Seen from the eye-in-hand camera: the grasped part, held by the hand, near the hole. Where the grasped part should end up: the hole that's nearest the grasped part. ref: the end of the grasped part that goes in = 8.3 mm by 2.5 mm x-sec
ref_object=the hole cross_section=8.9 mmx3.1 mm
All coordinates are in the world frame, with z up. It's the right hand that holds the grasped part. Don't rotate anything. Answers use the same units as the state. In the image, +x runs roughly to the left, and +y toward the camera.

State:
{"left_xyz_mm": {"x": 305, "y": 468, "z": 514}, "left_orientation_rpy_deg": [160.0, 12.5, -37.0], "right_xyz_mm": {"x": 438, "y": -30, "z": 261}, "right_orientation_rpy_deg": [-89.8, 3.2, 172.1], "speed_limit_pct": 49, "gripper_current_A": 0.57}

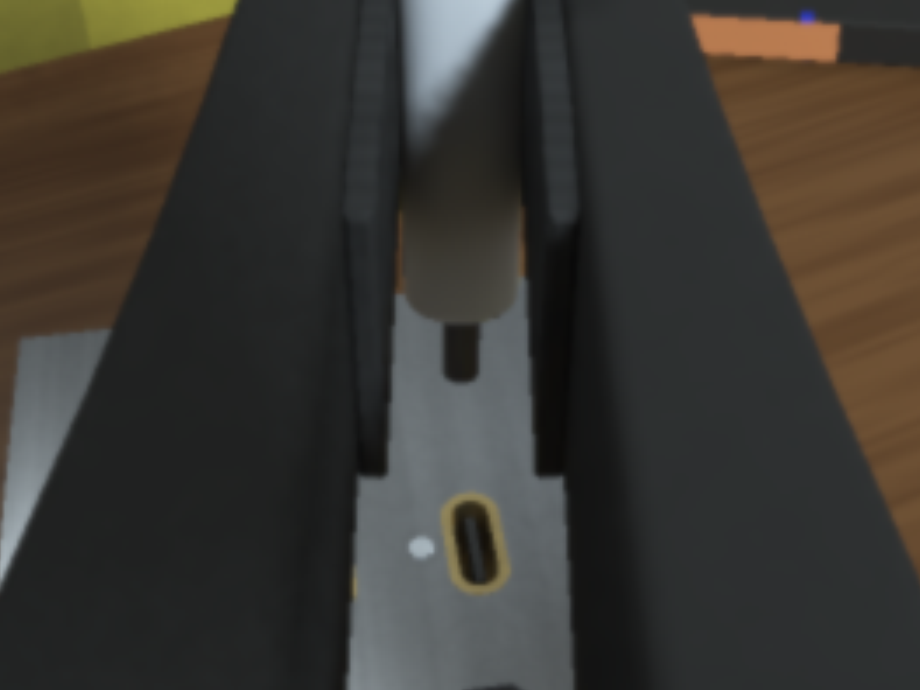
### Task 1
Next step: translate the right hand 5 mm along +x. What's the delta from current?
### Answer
{"x": 5, "y": 0, "z": 0}
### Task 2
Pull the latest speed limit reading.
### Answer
49%
